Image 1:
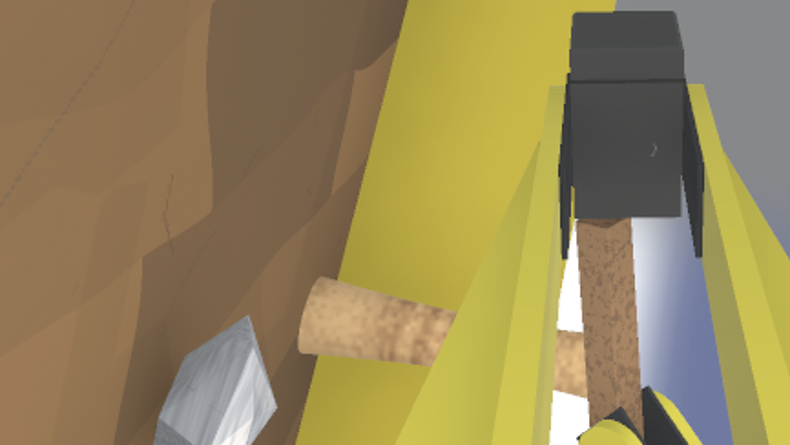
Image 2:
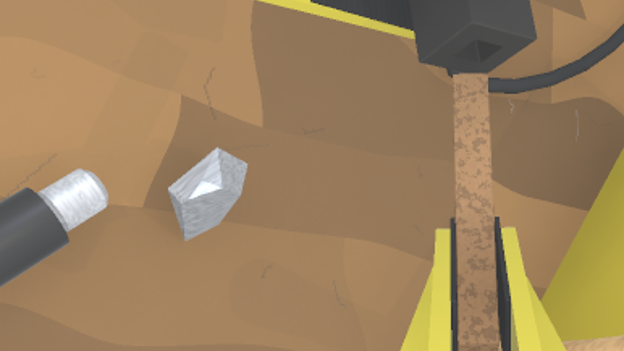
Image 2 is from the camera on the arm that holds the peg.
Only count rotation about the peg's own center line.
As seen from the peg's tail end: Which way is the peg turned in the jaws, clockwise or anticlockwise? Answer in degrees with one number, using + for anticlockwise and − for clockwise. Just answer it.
0
